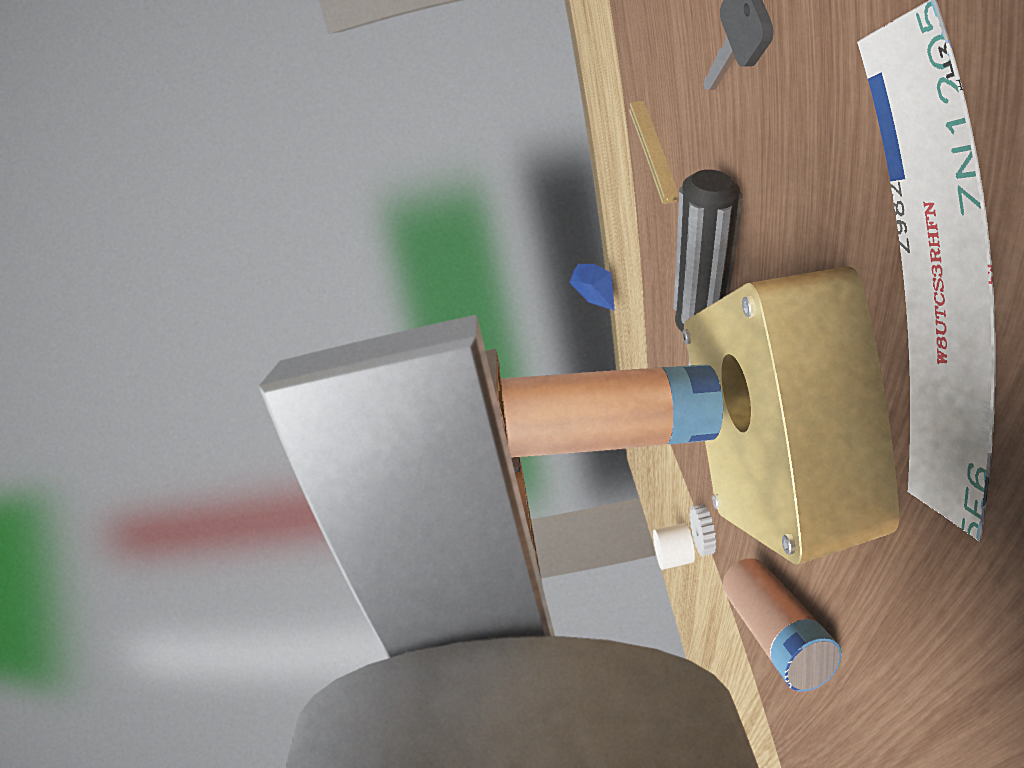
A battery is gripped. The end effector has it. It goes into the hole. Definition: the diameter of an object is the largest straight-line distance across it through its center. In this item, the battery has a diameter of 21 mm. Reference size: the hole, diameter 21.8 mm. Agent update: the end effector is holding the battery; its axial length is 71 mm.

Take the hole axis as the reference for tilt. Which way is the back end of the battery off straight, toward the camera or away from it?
Toward the camera, by 4°.

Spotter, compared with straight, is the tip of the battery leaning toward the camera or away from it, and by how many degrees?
Away from the camera, 4°

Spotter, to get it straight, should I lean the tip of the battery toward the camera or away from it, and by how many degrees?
Toward the camera, 4°

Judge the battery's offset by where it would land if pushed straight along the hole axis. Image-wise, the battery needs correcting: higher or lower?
Higher

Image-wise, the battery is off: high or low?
Low

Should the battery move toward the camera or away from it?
toward

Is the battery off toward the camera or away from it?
away

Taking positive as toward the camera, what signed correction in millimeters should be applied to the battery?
+3.7 mm

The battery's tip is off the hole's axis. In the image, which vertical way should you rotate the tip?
Up
